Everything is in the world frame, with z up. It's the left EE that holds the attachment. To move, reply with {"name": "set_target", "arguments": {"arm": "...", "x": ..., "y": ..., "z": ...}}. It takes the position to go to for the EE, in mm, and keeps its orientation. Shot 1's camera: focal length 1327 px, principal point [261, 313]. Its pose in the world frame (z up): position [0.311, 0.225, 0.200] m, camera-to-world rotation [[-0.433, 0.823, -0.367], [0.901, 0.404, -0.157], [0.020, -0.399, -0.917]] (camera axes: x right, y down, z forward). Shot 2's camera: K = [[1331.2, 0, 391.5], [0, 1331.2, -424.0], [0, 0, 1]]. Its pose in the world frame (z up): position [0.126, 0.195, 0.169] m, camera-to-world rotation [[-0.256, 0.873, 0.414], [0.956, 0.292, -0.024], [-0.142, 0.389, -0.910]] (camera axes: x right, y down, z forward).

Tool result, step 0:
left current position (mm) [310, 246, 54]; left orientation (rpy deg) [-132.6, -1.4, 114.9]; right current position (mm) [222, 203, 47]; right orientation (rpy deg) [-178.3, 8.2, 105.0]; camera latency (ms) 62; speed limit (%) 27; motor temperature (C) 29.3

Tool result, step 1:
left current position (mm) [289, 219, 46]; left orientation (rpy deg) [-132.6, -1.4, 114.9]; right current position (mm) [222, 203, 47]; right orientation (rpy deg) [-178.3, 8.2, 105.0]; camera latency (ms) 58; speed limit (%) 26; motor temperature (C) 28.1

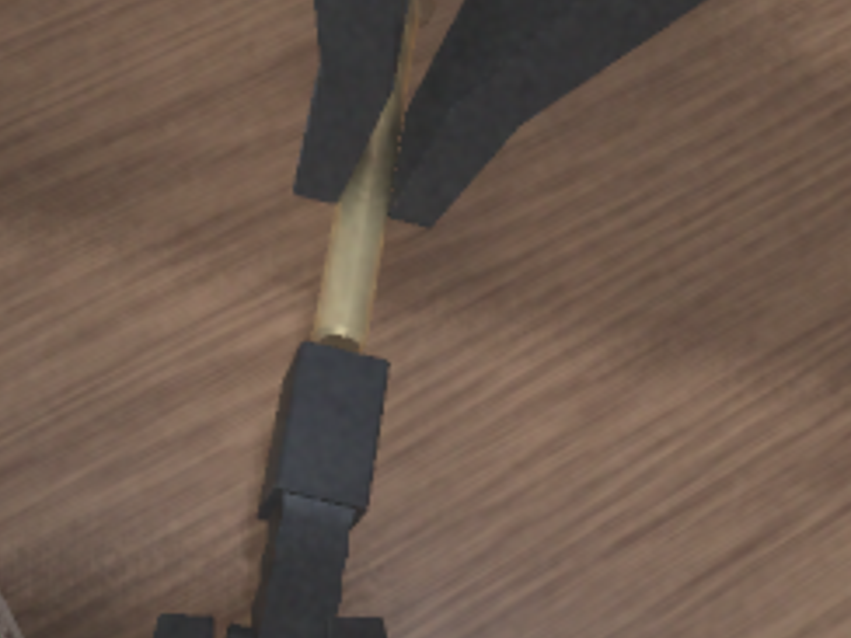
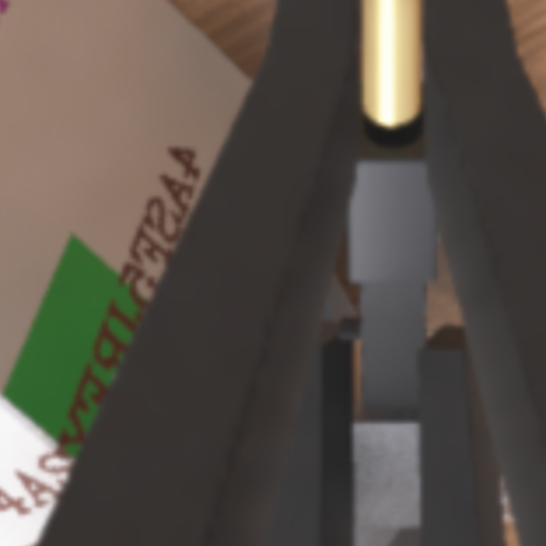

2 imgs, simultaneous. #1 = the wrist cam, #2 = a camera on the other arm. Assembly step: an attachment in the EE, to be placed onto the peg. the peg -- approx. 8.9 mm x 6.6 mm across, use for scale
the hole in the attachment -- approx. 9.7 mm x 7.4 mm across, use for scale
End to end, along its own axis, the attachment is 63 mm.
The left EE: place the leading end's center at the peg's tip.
{"name": "set_target", "arguments": {"arm": "left", "x": 286, "y": 218, "z": 46}}
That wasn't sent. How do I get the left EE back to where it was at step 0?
{"name": "set_target", "arguments": {"arm": "left", "x": 310, "y": 246, "z": 54}}
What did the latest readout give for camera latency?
58 ms
